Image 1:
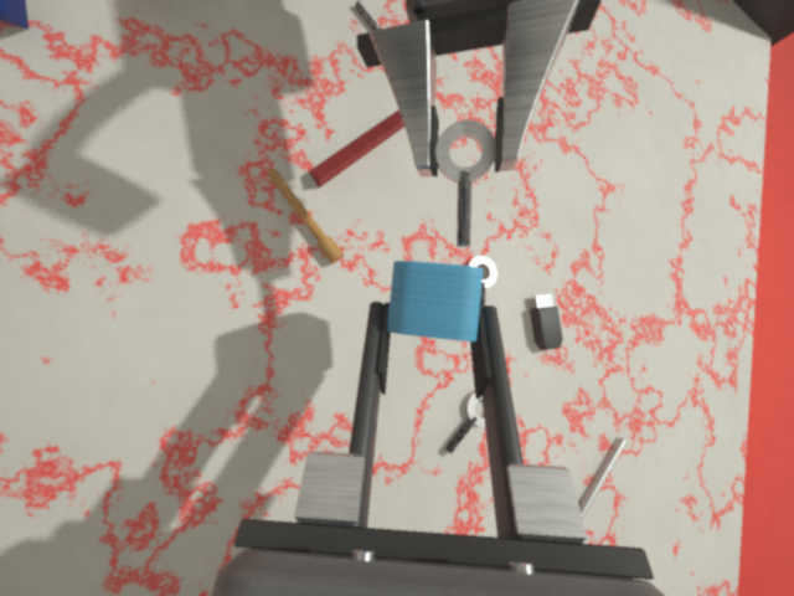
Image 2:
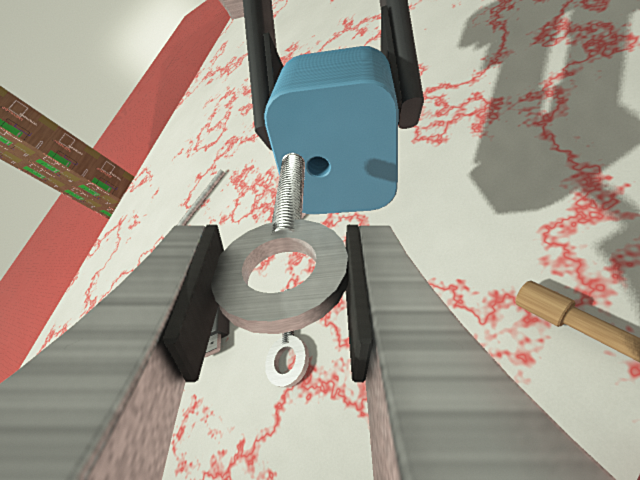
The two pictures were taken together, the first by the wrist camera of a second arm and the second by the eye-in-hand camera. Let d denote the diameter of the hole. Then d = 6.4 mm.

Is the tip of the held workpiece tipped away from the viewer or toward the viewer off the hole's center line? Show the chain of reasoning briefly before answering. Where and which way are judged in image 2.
Tip at [293, 163]
30 mm back along its center line: [284, 243]
If it were straight, that would be at [273, 249]
The difference has a component of 6.7 px toward the viewer
At about 3.64 px/mm, that's 6.7 / 3.64 = 1.8 mm
Its tail end leans asin(1.8 / 30) = 3° that way, so its tip points away from the viewer
So: Away

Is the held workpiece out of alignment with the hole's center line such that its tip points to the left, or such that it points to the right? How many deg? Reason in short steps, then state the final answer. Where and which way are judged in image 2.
Tip at [293, 163]
30 mm back along its center line: [284, 243]
If it were straight, that would be at [273, 249]
The difference has a component of 9.9 px to the right
At about 5.35 px/mm, that's 9.9 / 5.35 = 1.9 mm
Its tail end leans asin(1.9 / 30) = 4° that way, so its tip points to the left
So: 4° left

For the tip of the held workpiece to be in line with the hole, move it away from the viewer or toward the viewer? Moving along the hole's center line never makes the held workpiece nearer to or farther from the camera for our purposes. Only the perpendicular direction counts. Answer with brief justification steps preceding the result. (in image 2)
Image 2: tip at [293, 163], hole at [318, 167]
Image 1: tip at [463, 246], hole at [448, 269]
Let g be the gap along the axis, d the offset away from image 2's camera, and s the offset to the right in image 2
s ≈ -6.7 mm
In image 2 it looks -0.1 mm out along the axis: 0.54 g + 0.84 d + 0.05 s = -0.1
In image 1 it looks 9.5 mm out along the axis: 1.0 g - 0.09 d - 0.02 s = 9.5
Solving: g = 8.9 mm, d = -5.4 mm
So: Away
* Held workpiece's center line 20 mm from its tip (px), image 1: [464, 195]
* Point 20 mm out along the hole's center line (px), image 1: [453, 222]
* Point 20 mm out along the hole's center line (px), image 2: [312, 212]
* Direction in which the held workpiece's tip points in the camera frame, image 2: [0.00, -0.67, 0.74]
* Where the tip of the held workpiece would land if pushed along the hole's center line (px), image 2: [297, 145]
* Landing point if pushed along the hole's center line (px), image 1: [461, 268]
